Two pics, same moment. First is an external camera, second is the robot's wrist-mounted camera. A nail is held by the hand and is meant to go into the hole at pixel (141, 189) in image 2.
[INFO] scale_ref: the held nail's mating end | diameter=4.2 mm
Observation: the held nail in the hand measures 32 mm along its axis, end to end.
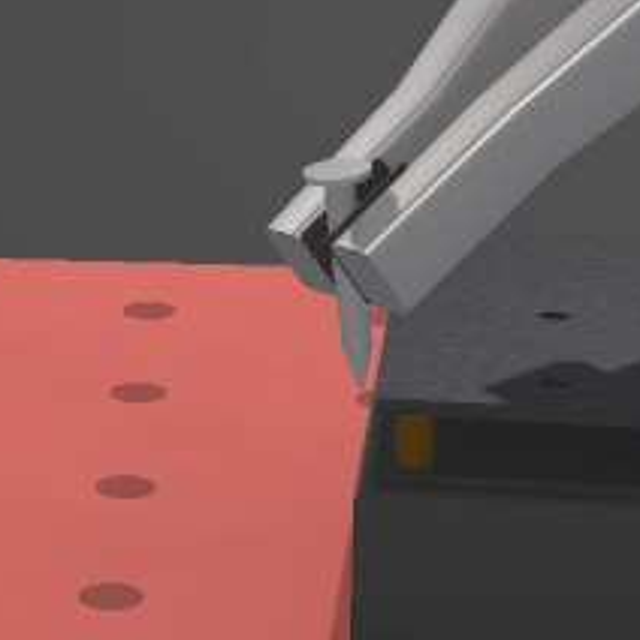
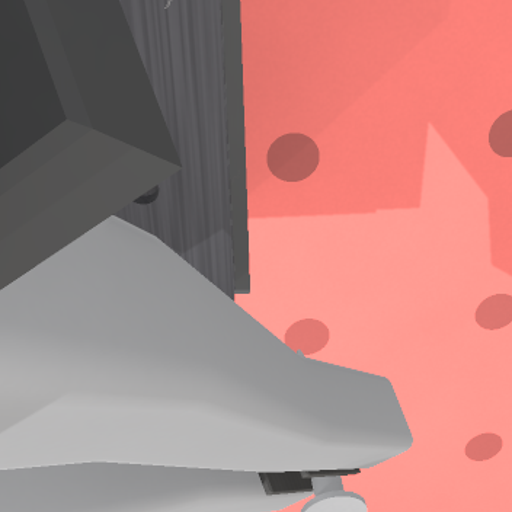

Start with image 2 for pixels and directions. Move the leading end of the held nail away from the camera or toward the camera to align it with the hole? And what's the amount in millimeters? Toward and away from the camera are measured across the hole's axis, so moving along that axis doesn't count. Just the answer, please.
Toward, 25.1 mm

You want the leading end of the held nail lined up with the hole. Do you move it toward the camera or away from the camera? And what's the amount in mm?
Toward, 25.1 mm

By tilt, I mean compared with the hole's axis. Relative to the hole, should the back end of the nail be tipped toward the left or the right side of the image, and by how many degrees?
Toward the left side, 6 degrees

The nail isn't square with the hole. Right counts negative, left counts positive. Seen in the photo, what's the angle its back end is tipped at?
-6°

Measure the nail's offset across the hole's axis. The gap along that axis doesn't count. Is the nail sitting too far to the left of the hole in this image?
No

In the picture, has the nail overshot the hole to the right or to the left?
It has overshot to the right.

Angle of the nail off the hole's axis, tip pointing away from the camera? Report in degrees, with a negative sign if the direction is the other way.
-7

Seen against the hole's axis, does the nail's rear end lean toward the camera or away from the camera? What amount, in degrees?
Away, 7°

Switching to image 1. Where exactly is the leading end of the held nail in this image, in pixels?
[362, 389]

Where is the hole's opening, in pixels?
[554, 383]

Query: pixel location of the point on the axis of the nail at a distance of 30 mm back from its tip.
[338, 179]

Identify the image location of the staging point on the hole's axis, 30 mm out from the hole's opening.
[562, 176]

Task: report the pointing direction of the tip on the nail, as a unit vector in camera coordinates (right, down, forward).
[0.12, 0.97, 0.20]

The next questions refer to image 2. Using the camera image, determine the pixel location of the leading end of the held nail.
[298, 350]

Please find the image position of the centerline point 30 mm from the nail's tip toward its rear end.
[332, 507]

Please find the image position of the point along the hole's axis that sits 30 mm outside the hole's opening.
[126, 321]

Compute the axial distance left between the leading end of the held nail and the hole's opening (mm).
3.9 mm

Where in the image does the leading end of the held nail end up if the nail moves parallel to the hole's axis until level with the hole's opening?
[297, 335]

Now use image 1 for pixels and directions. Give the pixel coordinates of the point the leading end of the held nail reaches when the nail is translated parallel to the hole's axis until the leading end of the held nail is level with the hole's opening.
[361, 416]
